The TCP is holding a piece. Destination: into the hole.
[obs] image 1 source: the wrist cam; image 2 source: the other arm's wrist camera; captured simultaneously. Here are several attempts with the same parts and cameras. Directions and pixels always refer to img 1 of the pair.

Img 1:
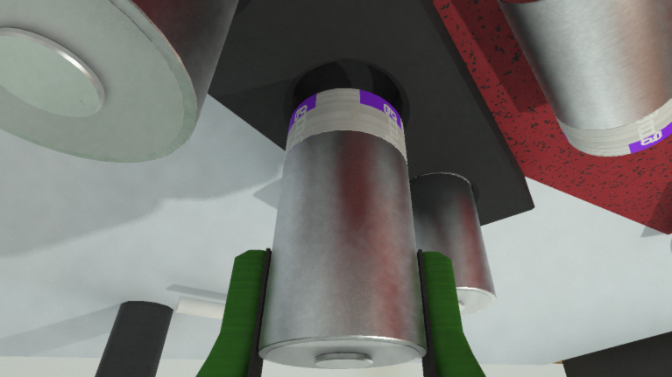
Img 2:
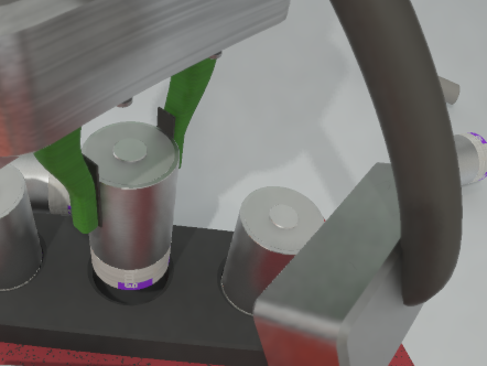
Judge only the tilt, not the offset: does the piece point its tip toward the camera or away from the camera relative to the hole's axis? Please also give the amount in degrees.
0°

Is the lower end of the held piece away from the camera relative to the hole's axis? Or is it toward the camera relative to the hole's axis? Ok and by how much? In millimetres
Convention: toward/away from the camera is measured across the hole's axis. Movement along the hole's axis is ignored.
0 mm

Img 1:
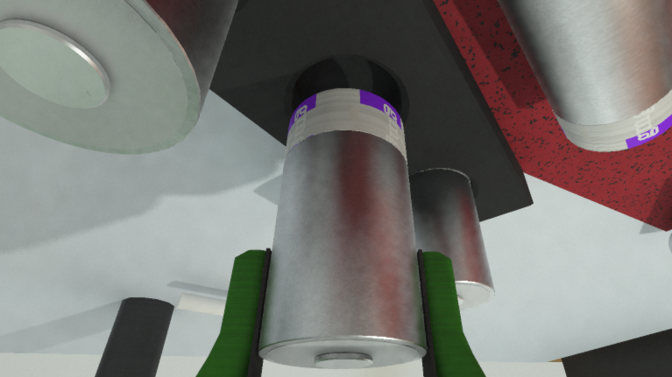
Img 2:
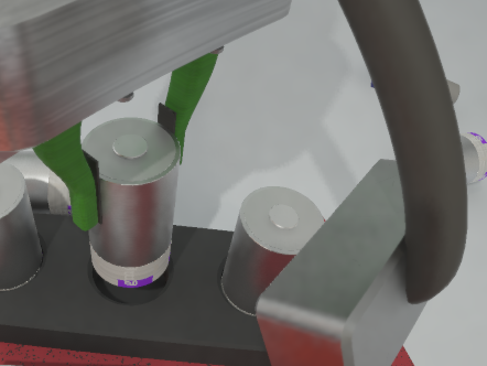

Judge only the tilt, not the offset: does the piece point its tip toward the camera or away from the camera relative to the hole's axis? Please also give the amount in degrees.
0°

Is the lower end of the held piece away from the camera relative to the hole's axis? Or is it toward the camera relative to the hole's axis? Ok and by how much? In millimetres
0 mm

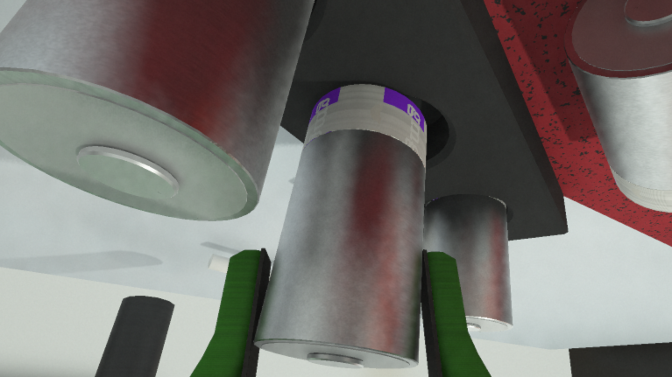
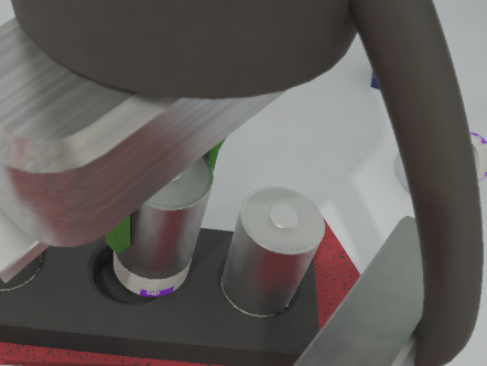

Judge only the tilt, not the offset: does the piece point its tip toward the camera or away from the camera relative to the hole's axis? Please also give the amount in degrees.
away, 4°

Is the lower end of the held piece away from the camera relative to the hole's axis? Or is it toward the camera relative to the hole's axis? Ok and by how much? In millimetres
toward, 6 mm
